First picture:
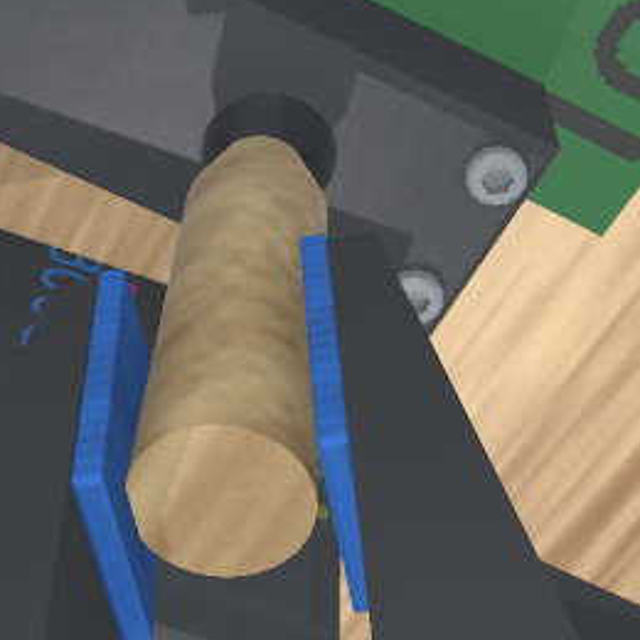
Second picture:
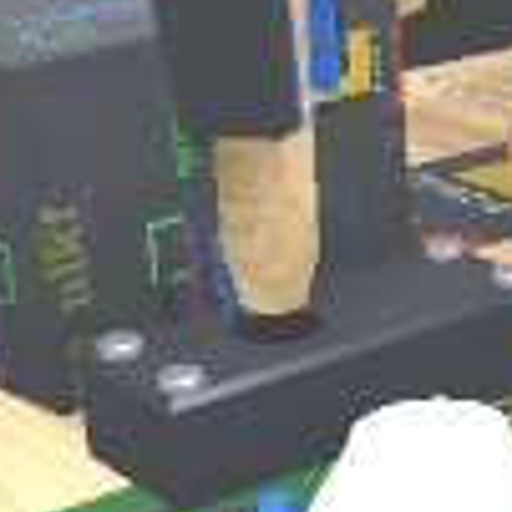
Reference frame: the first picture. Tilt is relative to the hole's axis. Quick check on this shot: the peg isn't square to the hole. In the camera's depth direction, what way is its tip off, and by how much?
Away from the camera, 2°
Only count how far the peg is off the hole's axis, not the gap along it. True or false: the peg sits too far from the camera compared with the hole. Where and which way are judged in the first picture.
True
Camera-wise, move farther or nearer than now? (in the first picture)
Nearer
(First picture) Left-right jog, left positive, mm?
-0.7 mm
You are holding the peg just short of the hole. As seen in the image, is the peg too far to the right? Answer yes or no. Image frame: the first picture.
No
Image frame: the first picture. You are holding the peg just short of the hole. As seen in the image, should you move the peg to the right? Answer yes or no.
Yes
